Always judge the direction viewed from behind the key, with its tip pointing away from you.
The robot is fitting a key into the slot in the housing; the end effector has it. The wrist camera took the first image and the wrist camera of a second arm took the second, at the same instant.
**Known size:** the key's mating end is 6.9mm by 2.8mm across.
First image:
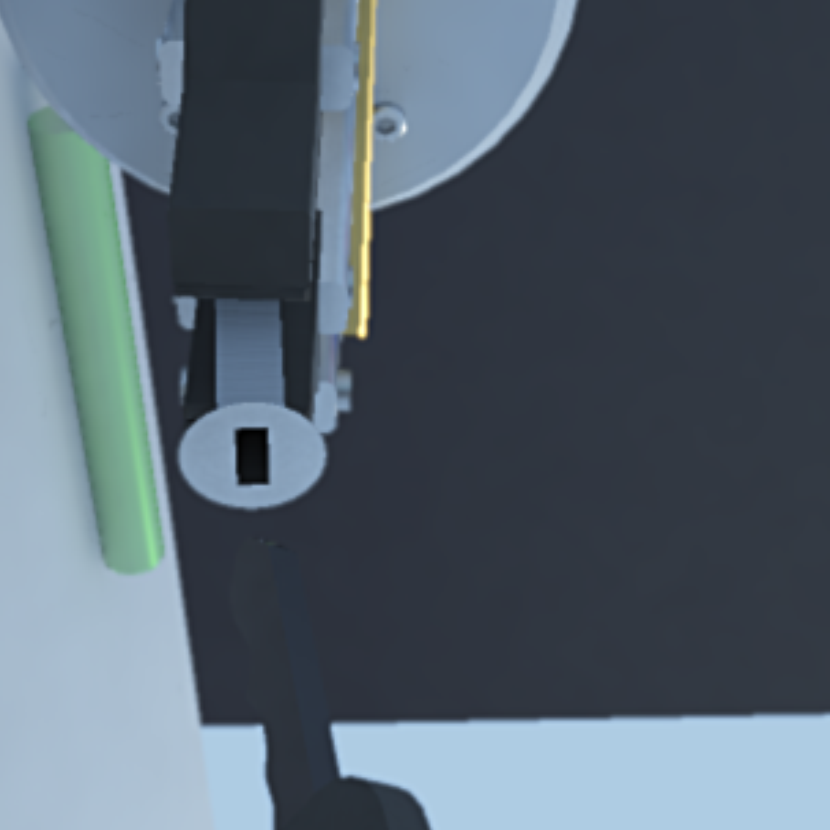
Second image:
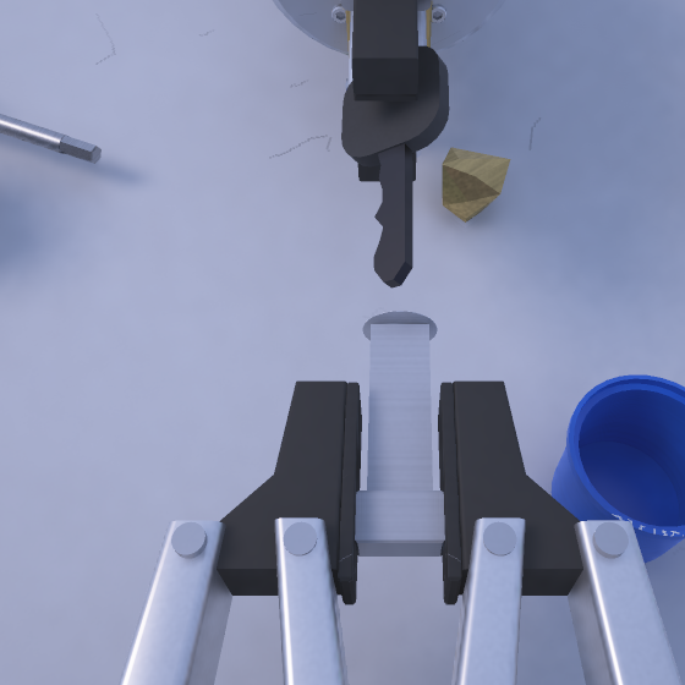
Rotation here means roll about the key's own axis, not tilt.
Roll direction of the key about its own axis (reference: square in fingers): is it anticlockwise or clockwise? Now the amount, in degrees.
clockwise, 31 degrees
